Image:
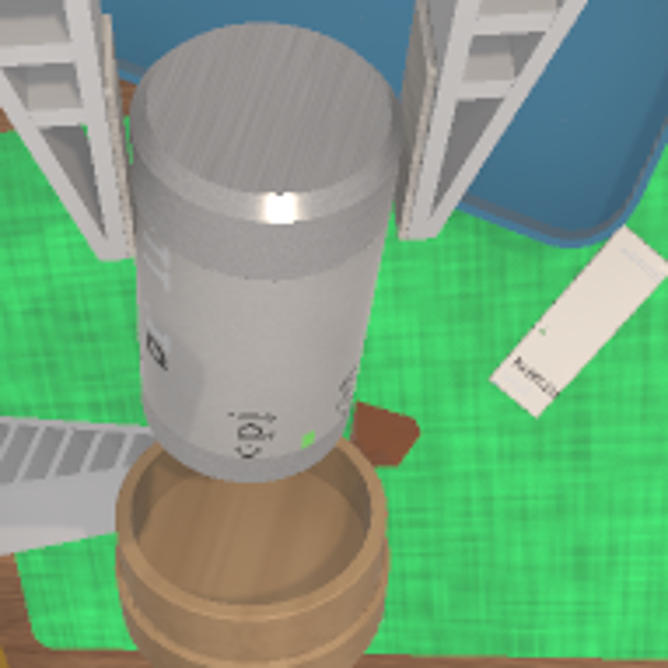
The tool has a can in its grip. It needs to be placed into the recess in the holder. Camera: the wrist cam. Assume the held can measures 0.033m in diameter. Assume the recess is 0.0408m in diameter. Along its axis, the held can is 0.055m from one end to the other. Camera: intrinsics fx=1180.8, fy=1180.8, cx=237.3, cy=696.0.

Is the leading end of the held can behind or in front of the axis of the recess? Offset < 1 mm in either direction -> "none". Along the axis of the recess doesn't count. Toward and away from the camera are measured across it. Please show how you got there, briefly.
Leading end at [245, 404], recess at [250, 507]
Gap along the axis ≈ 16.6 mm
Pushed straight in, it lands at [247, 474]
Its miss has a component of 32.9 px away from the viewer
Scale that way ≈ 4.48 px/mm
Offset = 32.9 / 4.48 = 7.3 mm
Answer: Behind
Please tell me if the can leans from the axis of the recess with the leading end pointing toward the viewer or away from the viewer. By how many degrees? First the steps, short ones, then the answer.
Leading end at [245, 404]
50 mm back along its center line: [266, 139]
If it were straight, that would be at [237, 108]
The difference has a component of 28.5 px toward the viewer
At about 4.91 px/mm, that's 28.5 / 4.91 = 5.8 mm
Its rear end leans asin(5.8 / 50) = 7° that way, so its leading end points away from the viewer
Answer: Away, 7°
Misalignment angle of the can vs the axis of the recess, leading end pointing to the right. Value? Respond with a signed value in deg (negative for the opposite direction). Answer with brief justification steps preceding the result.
Leading end at [245, 404]
50 mm back along its center line: [266, 139]
If it were straight, that would be at [237, 108]
The difference has a component of 27.8 px to the right
At about 8.16 px/mm, that's 27.8 / 8.16 = 3.4 mm
Its rear end leans asin(3.4 / 50) = 4° that way, so its leading end points to the left
Answer: -4
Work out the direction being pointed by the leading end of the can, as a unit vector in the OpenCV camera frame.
[-0.04, 0.42, 0.91]
